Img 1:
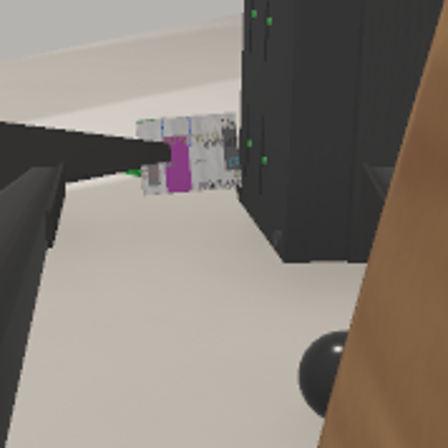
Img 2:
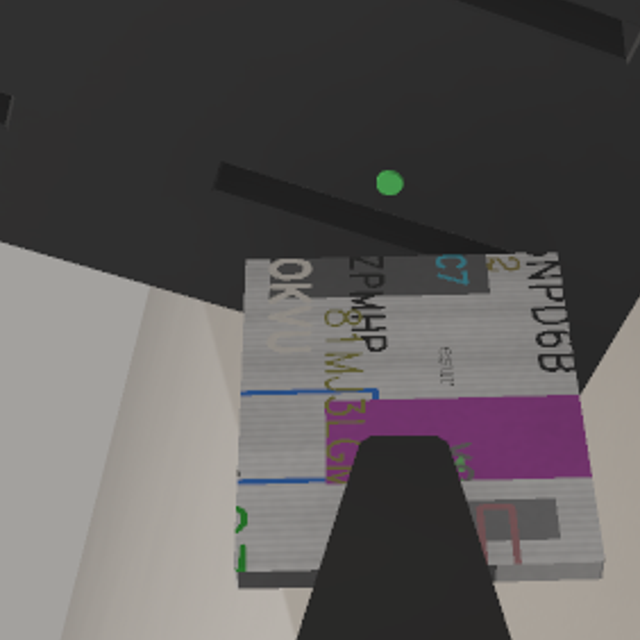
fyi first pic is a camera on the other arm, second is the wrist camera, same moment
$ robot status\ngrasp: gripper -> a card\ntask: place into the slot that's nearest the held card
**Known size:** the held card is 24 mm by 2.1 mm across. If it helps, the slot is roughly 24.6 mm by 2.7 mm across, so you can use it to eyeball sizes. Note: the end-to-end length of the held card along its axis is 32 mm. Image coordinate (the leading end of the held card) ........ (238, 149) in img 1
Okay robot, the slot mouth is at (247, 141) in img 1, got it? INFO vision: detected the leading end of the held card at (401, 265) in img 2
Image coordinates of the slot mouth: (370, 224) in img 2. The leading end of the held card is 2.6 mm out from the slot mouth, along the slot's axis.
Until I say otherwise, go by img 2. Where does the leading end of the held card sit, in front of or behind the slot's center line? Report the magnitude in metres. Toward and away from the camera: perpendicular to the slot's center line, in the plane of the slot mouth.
0.0017 m behind
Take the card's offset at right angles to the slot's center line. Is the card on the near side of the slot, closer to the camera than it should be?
No
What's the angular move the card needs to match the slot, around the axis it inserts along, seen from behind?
20 degrees clockwise
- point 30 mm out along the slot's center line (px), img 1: (154, 142)
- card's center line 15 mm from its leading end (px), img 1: (192, 153)
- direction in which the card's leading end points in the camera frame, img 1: [0.99, -0.09, 0.12]
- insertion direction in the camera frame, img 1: [0.99, -0.02, 0.12]
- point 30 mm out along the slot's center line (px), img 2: (352, 503)
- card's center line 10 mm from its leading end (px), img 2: (406, 350)
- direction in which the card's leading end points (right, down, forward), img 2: [-0.04, -0.74, 0.67]
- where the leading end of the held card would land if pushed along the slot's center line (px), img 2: (402, 244)
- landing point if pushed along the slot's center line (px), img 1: (246, 149)
